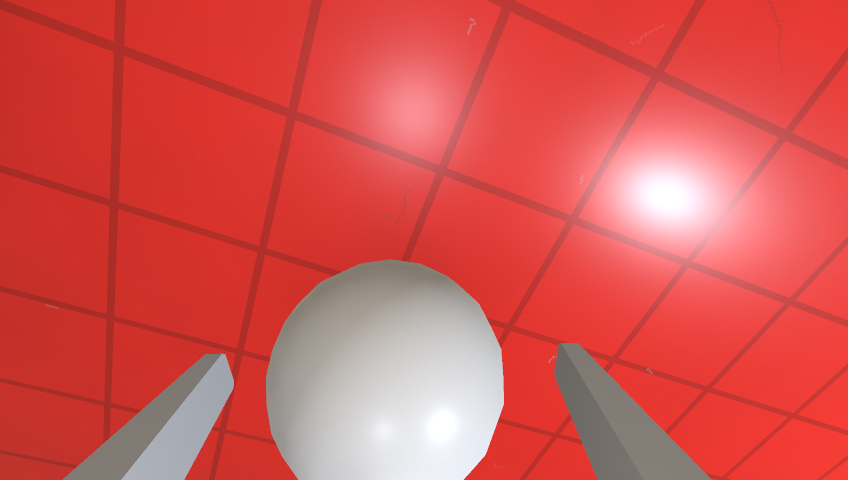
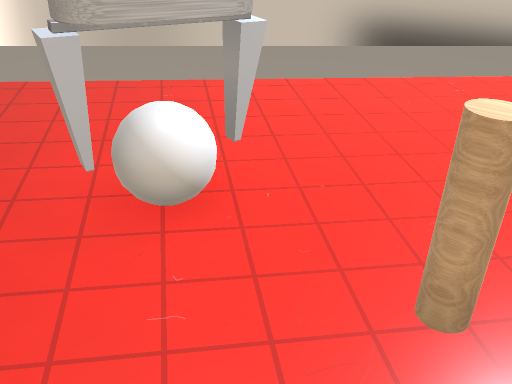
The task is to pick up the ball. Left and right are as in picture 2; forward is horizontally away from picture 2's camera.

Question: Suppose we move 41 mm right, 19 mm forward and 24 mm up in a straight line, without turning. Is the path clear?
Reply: No
